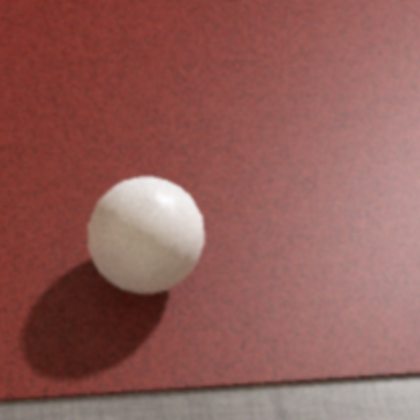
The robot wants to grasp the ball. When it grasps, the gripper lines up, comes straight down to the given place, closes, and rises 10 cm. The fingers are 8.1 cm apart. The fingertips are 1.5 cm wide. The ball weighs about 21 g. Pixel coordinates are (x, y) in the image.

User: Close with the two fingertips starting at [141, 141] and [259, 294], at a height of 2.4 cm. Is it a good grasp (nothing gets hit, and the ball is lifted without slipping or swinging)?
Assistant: No
